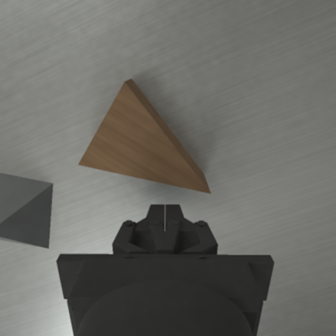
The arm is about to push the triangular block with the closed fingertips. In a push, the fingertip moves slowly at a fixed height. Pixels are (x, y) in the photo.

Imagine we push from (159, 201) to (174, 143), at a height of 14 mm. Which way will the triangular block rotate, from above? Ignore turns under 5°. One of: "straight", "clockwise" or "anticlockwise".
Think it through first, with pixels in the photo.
In the photo, it goes mostly up.
The center of mass is at (141, 142).
The push's line passes right of the center of mass.
Pushing up, right of the center of mass, turns it counterclockwise.
Answer: anticlockwise
